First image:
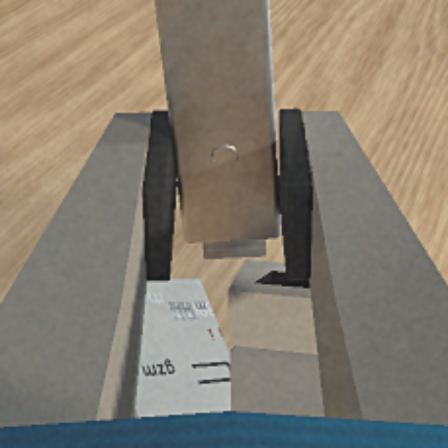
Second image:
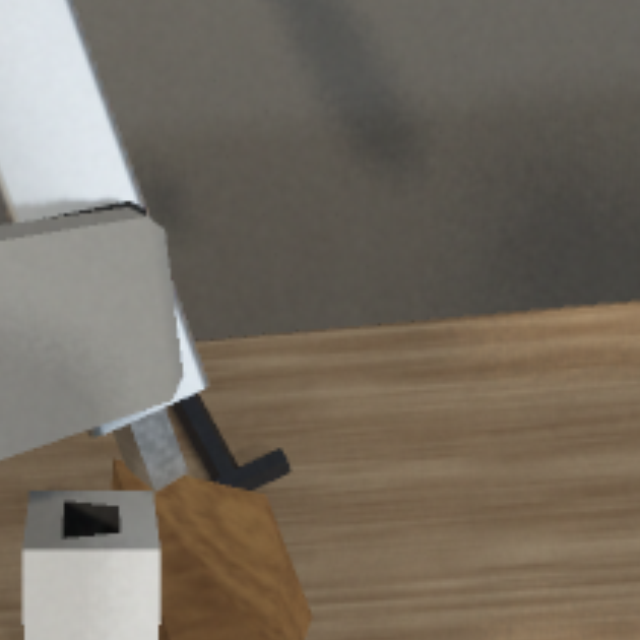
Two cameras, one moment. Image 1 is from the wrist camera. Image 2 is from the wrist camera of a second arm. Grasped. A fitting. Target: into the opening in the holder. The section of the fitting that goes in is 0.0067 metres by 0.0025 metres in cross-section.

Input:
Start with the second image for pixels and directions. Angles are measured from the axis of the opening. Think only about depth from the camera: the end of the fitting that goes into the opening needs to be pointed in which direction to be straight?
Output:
Toward the camera
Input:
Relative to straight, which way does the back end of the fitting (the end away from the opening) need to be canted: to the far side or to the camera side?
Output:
Far side
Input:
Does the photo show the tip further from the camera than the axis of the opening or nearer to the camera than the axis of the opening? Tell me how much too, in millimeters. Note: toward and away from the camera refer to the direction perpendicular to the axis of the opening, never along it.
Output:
7 mm further
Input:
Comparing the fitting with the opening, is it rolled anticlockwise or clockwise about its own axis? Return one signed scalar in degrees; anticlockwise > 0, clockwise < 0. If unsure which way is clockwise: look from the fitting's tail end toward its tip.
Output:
14.4
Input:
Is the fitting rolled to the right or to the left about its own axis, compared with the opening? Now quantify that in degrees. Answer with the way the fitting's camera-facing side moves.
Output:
14.4° right
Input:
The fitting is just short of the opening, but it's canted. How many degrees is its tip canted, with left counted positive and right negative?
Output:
-20.8°
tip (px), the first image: (235, 250)
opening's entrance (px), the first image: (294, 279)
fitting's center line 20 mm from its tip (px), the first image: (222, 102)
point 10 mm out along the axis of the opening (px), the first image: (293, 188)
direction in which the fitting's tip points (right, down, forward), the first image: [0.08, 0.81, 0.58]
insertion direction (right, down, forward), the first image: [0.03, 0.97, 0.26]
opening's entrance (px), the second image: (91, 519)
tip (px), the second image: (159, 473)
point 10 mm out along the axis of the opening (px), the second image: (91, 346)
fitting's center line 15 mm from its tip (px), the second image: (72, 241)
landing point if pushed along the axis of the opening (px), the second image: (159, 485)
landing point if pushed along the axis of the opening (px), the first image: (235, 257)
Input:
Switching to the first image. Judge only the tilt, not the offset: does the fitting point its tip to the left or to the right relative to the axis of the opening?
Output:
right
